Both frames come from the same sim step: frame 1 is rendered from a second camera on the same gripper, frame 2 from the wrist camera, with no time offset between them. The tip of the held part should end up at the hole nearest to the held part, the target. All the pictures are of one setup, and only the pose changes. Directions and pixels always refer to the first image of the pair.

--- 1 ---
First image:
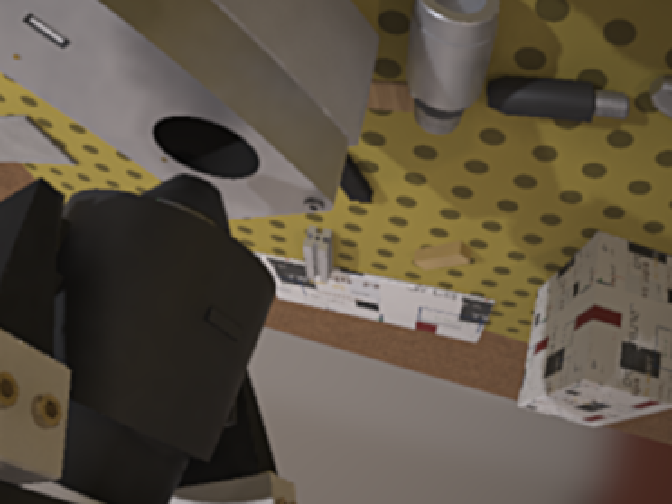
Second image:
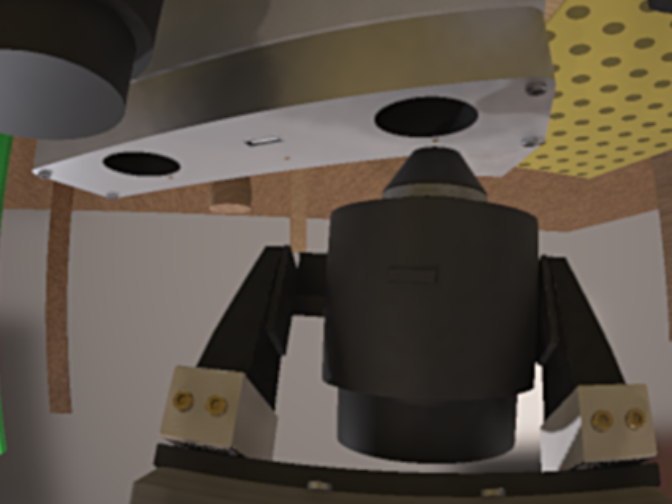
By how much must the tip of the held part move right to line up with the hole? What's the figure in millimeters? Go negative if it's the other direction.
-2
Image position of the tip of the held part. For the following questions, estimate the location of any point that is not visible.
[197, 189]
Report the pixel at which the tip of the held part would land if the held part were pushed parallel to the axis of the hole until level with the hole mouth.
[210, 154]

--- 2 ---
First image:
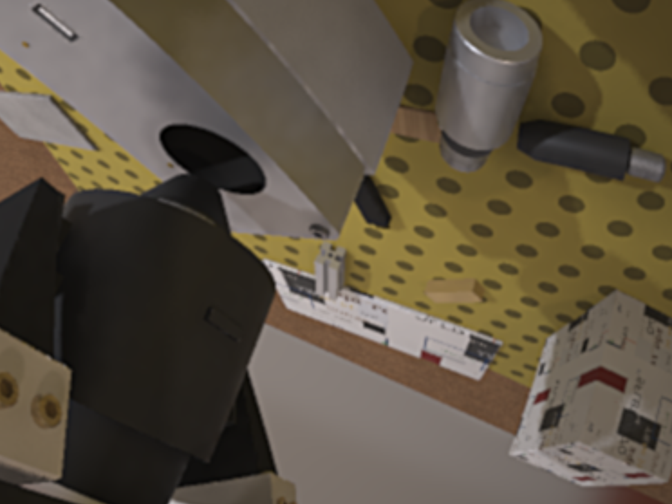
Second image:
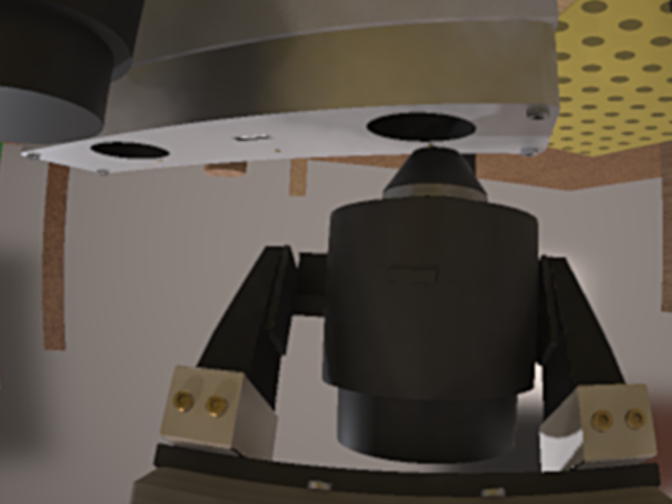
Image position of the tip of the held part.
[197, 189]
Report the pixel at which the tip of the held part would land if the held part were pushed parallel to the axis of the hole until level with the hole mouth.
[207, 170]

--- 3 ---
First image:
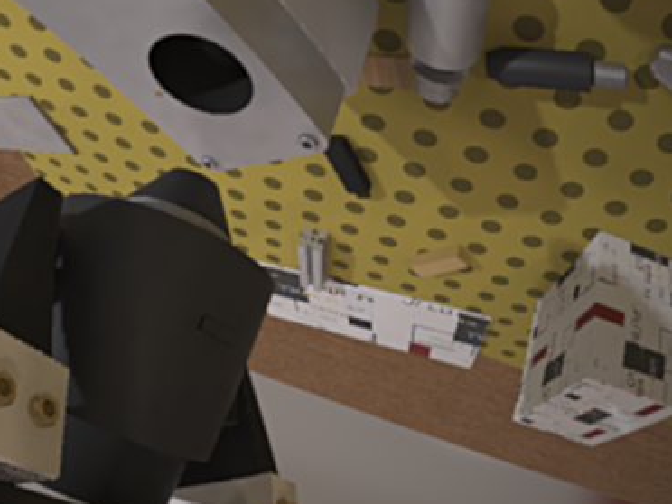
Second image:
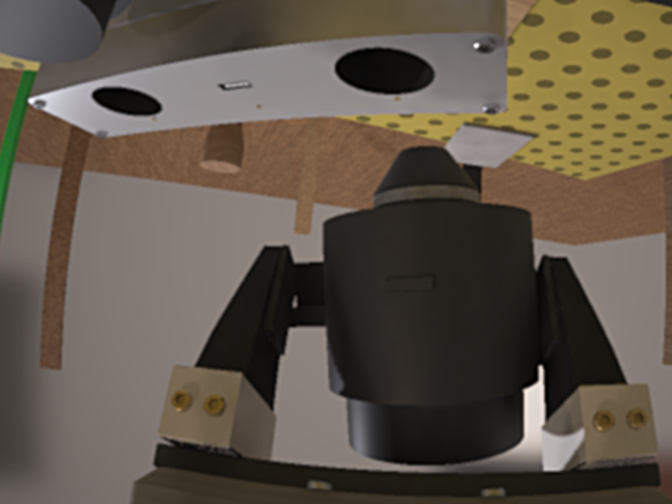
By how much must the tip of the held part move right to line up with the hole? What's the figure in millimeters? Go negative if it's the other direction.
-11
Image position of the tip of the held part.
[194, 181]
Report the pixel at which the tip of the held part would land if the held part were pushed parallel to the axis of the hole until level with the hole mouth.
[228, 109]

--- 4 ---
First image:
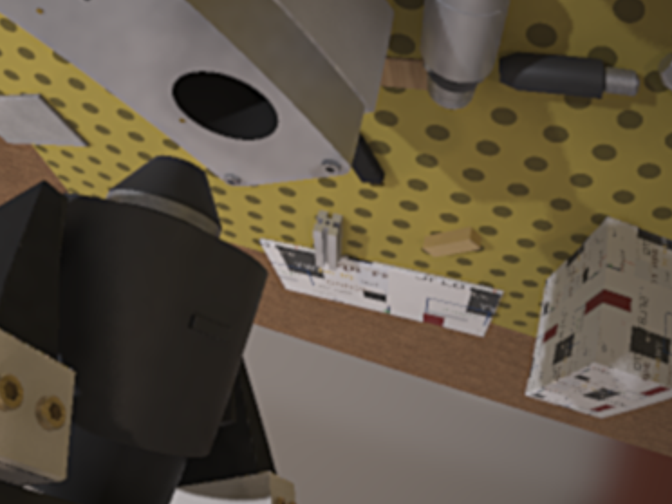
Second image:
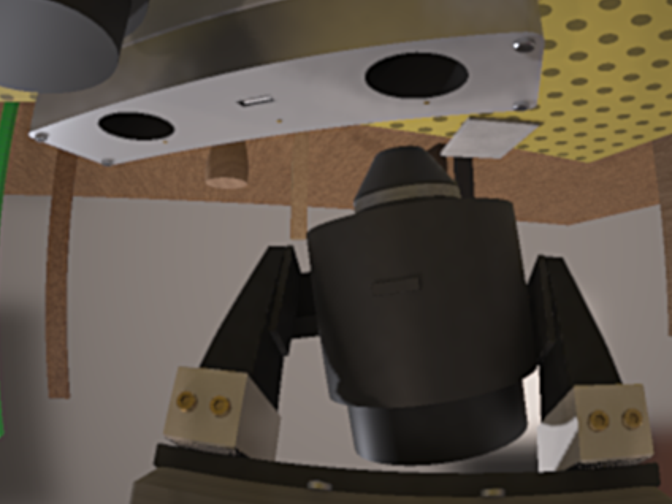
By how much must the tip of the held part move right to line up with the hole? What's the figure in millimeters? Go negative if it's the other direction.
5
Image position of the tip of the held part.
[180, 167]
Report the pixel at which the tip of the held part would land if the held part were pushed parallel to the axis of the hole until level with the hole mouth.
[210, 96]
